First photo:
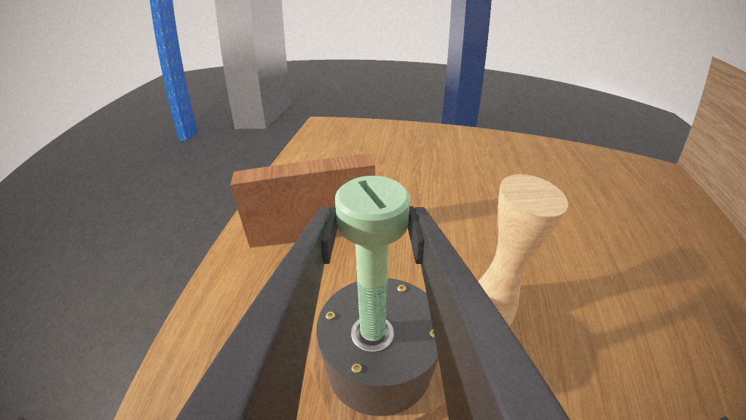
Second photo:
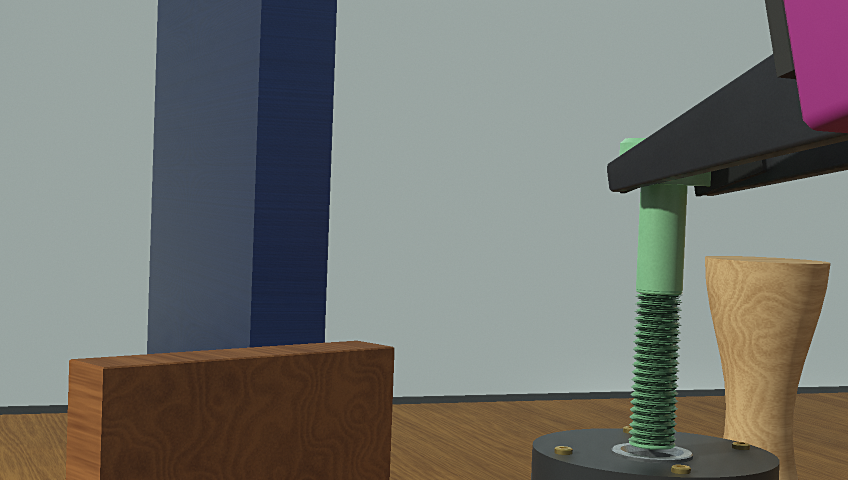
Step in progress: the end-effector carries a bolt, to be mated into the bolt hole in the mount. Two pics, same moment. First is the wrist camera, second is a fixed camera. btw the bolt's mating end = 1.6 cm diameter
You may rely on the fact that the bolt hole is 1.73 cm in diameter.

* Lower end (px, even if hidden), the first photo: (372, 330)
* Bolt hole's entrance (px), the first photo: (372, 332)
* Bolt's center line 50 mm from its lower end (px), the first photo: (372, 279)
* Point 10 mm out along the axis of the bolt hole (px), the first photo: (372, 323)
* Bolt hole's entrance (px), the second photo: (652, 450)
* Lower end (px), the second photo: (652, 445)
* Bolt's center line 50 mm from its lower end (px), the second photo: (658, 297)
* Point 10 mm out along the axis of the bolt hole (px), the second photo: (653, 420)
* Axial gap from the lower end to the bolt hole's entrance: 1.7 mm
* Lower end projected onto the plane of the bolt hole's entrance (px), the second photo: (651, 450)
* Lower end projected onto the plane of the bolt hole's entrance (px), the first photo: (372, 332)

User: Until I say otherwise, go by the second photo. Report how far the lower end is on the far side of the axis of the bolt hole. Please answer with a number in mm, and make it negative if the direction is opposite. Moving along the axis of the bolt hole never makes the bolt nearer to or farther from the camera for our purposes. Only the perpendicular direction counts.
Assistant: 0.2

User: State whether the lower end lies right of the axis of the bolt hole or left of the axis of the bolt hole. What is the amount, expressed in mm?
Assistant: Left, 0.1 mm
